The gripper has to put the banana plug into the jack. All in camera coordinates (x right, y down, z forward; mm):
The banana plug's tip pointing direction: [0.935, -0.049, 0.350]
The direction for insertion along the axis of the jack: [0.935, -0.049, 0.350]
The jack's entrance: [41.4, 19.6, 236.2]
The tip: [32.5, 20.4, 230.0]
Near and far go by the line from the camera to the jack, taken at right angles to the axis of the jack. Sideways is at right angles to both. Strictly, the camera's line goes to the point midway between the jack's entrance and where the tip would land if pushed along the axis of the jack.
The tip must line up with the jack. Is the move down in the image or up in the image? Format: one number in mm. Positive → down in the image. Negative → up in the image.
-1
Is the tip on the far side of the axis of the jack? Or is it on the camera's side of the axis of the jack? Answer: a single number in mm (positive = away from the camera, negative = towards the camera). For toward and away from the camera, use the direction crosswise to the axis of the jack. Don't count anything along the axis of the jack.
-3
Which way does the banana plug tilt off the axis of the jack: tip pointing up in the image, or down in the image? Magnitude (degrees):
0.0°
